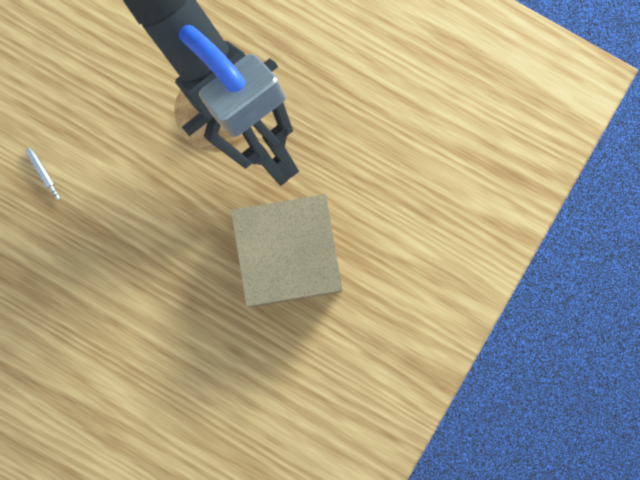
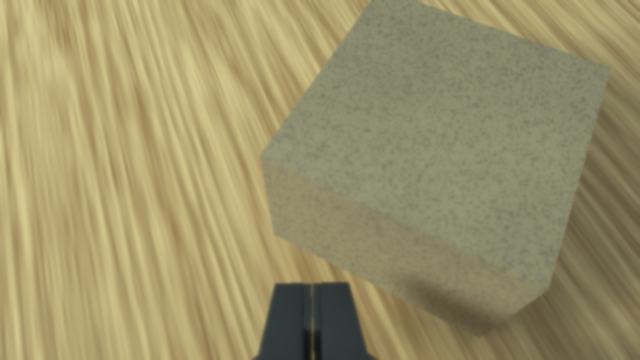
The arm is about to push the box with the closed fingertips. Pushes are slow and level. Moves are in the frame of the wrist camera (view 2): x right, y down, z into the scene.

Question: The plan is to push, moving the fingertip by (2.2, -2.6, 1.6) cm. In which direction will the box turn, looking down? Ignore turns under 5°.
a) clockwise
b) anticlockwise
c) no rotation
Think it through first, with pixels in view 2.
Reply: The push goes from (312, 304) to (383, 209).
In view 2, it goes mostly up.
The center of mass is at (427, 158). Projected to the push's height, it's at (430, 150).
The push's line passes through the center of mass.
Pushing up, through the center of mass, slides it with almost no turn.
Answer: c
